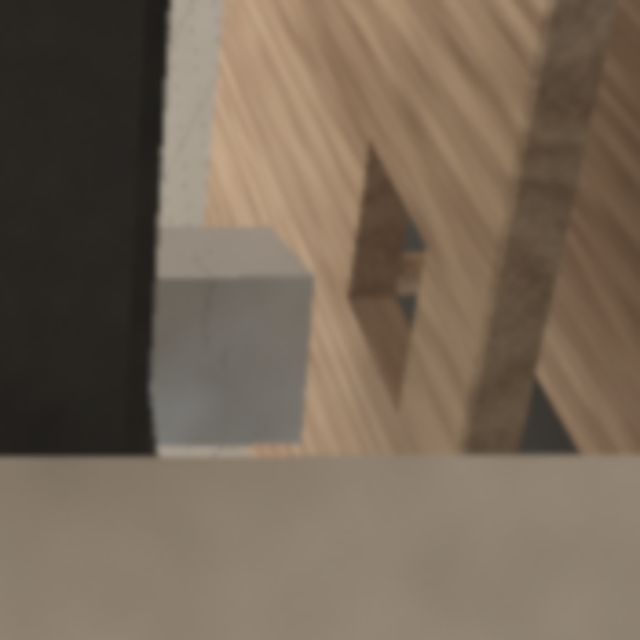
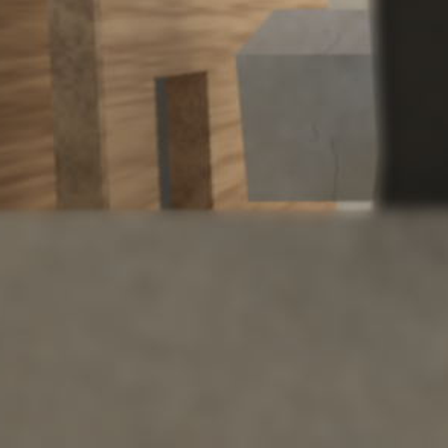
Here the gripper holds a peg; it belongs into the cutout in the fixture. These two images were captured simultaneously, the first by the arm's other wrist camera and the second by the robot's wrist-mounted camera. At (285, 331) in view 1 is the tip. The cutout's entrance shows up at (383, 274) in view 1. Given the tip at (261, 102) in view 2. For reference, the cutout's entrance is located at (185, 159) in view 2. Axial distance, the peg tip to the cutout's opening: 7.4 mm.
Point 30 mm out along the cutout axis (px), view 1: (6, 287)
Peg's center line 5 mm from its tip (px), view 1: (223, 332)
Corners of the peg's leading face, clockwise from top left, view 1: (269, 225), (315, 276), (301, 445), (258, 380)
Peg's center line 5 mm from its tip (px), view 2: (315, 102)
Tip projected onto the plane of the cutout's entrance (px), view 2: (181, 106)
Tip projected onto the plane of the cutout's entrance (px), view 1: (377, 328)
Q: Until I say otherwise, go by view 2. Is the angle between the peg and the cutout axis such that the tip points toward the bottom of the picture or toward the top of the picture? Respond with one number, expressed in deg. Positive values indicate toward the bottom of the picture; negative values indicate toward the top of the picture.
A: -2
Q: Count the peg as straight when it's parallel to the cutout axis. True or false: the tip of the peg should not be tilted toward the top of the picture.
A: True
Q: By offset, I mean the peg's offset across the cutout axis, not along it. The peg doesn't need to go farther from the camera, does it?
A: Yes, it does.
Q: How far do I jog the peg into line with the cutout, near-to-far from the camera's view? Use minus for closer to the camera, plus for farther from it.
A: +0.9 mm
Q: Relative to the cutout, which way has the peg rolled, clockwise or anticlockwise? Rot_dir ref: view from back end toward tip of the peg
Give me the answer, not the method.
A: Anticlockwise
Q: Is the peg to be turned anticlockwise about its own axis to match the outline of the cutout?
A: No
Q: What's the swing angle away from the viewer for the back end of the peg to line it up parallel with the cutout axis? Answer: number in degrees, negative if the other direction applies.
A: 0
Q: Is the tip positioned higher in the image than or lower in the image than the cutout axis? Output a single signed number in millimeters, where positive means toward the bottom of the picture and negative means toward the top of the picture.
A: -4.9
